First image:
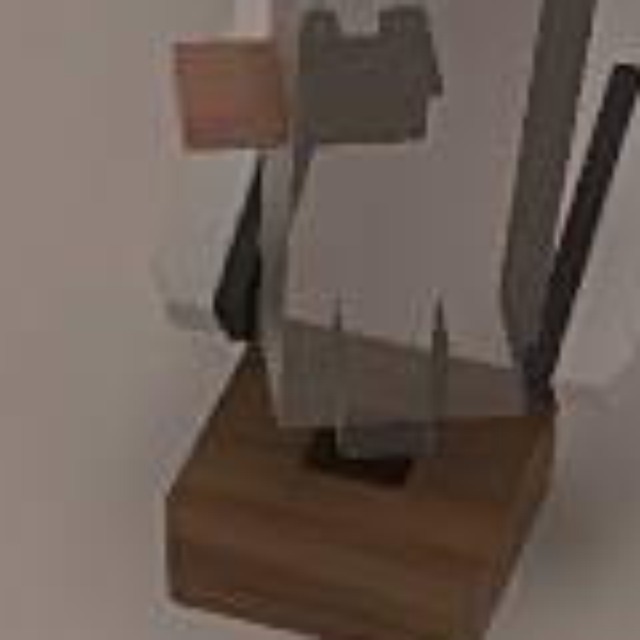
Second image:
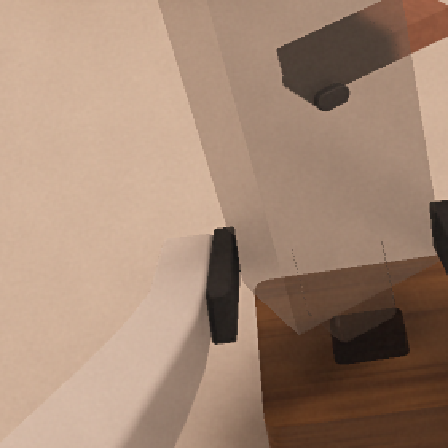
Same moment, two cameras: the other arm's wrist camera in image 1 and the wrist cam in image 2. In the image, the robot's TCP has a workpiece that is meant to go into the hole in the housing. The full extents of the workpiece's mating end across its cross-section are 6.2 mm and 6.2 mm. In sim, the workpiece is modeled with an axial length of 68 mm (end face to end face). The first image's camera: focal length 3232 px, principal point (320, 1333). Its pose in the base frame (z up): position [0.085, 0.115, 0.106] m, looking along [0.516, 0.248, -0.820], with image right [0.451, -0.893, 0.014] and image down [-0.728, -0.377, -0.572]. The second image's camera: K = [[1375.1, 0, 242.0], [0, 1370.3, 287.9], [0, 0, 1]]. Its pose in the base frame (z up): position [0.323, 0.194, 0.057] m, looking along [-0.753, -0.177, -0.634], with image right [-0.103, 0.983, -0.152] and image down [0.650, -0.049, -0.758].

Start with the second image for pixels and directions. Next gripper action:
Tilt the workpiece's back end 4° right and 4° closer to the camera, pivoting on its tip. Roll it 27° clockwise, as seen from its back end. Move the workpiece 1.2 mm right. Then guide it straight in.
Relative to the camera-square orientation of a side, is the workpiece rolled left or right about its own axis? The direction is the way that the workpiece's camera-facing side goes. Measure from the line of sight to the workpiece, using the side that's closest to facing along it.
right
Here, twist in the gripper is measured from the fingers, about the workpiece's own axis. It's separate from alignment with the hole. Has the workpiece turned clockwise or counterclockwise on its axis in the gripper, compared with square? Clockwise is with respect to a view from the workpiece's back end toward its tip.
counterclockwise
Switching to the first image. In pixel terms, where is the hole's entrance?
(365, 445)
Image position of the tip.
(383, 423)
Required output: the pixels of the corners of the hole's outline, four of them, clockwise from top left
(331, 399), (433, 423), (401, 492), (296, 467)
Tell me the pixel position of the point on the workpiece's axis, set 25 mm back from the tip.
(418, 87)
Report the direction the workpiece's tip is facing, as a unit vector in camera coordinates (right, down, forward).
[-0.06, 0.49, 0.87]
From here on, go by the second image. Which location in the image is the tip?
(352, 316)
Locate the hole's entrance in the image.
(368, 335)
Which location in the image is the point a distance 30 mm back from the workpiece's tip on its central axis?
(283, 16)
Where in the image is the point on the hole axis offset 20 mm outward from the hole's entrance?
(345, 156)
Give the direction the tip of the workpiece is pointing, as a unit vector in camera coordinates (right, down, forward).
[0.23, 0.79, 0.57]
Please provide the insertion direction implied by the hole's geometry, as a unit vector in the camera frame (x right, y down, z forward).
[0.15, 0.76, 0.63]
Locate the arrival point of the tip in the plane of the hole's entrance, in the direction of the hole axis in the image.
(355, 334)
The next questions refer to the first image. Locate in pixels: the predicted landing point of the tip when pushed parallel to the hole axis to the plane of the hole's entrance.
(382, 453)
